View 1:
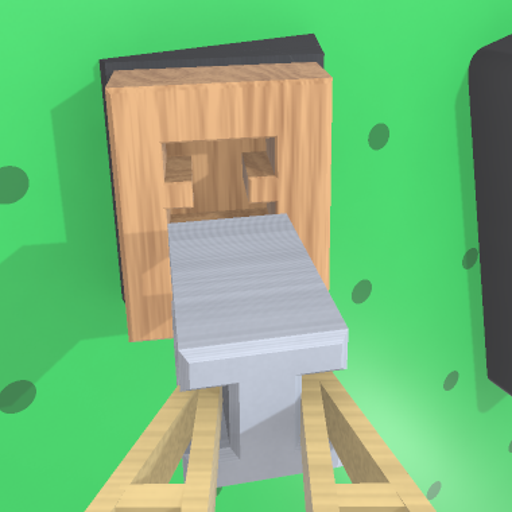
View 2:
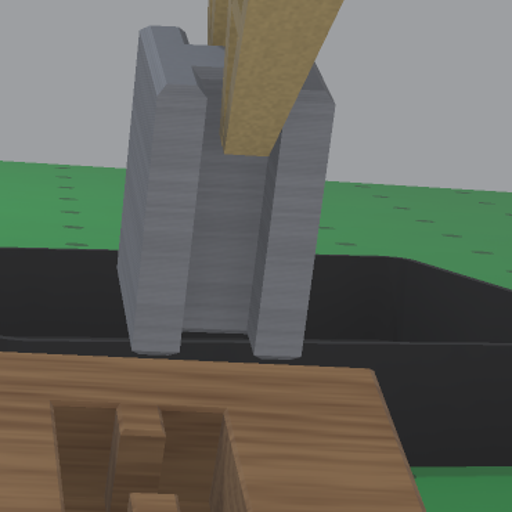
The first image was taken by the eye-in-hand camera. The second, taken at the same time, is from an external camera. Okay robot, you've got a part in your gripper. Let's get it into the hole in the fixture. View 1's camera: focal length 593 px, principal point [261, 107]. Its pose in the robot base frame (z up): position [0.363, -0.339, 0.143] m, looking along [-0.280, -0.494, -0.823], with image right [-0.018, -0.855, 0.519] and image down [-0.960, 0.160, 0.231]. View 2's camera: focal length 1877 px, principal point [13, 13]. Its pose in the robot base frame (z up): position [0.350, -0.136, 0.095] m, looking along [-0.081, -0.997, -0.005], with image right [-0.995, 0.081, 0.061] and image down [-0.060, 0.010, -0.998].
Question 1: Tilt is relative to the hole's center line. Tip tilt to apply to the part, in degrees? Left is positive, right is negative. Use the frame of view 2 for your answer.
+2°
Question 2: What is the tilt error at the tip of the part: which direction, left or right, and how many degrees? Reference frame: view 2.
Right, 2°
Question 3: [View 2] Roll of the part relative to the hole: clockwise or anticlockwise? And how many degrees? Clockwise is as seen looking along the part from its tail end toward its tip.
Clockwise, 1°
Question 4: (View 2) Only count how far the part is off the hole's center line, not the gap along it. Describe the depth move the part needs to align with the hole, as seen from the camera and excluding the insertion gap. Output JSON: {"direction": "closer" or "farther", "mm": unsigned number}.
{"direction": "closer", "mm": 1}
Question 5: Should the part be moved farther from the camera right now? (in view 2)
No
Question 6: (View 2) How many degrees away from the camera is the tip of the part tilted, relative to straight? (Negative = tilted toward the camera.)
-4°
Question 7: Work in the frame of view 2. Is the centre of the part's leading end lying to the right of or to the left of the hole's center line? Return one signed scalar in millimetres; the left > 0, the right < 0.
-5
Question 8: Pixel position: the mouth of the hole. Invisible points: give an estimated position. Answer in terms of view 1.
[220, 193]
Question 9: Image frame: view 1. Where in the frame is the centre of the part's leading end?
[228, 268]
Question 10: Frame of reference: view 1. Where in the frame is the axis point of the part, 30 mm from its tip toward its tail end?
[256, 376]
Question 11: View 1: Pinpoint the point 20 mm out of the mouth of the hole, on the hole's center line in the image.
[226, 236]
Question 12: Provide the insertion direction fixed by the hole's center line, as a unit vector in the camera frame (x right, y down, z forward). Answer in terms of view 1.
[-0.12, -0.28, 0.95]
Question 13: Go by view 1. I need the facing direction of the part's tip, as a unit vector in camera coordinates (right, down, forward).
[-0.19, -0.25, 0.95]
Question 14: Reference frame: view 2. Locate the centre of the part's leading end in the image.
[204, 318]
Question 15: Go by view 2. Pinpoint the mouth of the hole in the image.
[148, 460]
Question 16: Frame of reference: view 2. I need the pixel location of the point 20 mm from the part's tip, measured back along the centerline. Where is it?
[220, 184]
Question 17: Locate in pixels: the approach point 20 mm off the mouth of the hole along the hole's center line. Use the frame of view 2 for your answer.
[166, 341]
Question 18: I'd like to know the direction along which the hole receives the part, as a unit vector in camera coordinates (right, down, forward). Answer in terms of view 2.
[-0.09, 0.90, 0.42]
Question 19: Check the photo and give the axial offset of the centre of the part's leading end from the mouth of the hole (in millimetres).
24 mm
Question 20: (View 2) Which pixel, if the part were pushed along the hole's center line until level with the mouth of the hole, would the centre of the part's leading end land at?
[182, 462]
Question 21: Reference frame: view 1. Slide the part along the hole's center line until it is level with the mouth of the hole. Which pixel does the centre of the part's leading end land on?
[221, 212]
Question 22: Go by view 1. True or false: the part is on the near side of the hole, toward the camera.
False
